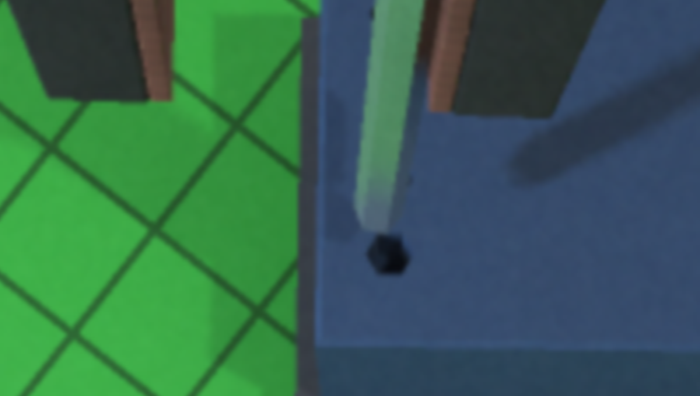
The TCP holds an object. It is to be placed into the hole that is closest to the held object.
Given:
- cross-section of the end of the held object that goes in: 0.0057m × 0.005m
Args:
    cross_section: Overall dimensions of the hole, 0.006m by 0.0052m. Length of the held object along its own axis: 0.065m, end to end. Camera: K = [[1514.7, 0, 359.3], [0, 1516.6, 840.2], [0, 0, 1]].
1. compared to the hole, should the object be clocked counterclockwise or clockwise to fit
counterclockwise
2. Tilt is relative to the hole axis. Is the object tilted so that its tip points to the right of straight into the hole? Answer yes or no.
no
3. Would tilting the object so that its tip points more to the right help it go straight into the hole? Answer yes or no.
yes
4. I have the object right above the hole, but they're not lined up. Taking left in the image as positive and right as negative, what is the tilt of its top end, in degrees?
-3.0°
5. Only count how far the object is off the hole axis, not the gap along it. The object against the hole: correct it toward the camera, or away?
toward the camera
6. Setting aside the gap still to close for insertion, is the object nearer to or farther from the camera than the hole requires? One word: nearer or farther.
farther
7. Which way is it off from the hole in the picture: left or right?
Left
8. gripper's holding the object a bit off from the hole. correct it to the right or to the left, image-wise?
to the right
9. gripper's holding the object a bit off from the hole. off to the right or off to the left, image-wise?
to the left
